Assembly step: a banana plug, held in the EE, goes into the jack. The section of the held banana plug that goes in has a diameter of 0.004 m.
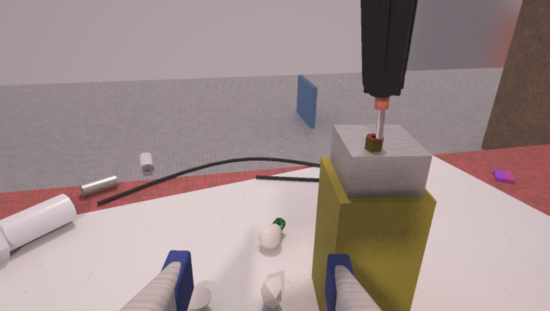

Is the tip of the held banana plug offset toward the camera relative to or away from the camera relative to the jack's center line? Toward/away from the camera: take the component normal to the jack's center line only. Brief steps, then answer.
Tip at (379, 138), jack at (375, 136)
Gap along the axis ≈ 3.9 mm
Pushed straight in, it lands at (378, 144)
Its miss has a component of 7.3 px toward the camera
Scale that way ≈ 0.67 px/mm
Offset = 7.3 / 0.67 = 10.9 mm
=> Toward
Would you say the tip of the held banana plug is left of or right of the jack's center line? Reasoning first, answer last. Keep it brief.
Tip at (379, 138), jack at (375, 136)
Gap along the axis ≈ 3.9 mm
Pushed straight in, it lands at (378, 144)
Its miss has a component of 4.3 px right
Scale that way ≈ 1.84 px/mm
Offset = 4.3 / 1.84 = 2.3 mm
=> Right
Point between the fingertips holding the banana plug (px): (383, 90)
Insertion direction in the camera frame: [-0.02, 0.90, 0.43]
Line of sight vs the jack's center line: 68 deg
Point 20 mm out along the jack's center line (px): (380, 103)
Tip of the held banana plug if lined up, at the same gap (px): (376, 130)
